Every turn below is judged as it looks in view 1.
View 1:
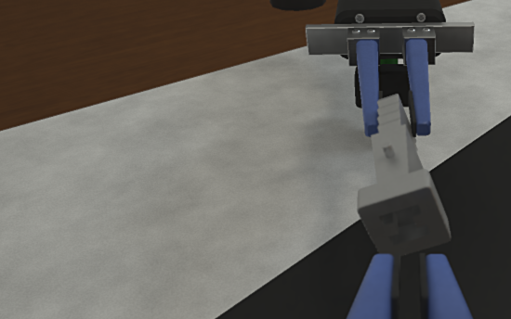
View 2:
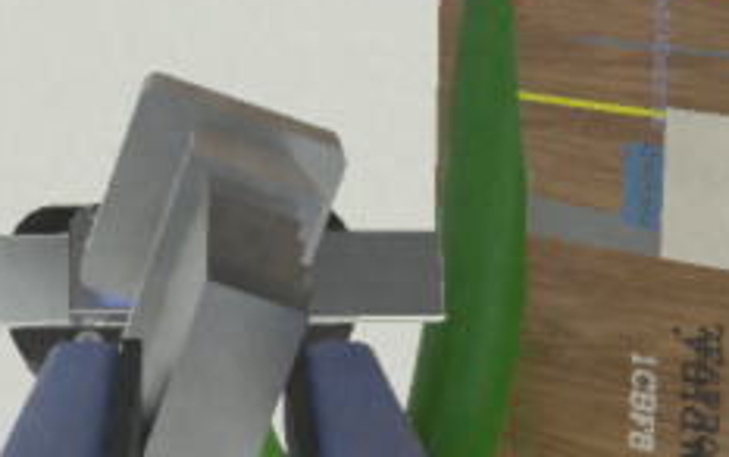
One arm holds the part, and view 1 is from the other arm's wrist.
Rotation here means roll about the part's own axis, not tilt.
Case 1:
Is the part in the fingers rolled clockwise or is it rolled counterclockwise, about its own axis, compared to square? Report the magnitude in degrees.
19° counterclockwise
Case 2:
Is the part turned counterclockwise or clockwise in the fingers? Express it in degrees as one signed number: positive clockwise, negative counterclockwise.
-19
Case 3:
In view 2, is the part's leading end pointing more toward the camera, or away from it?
Away
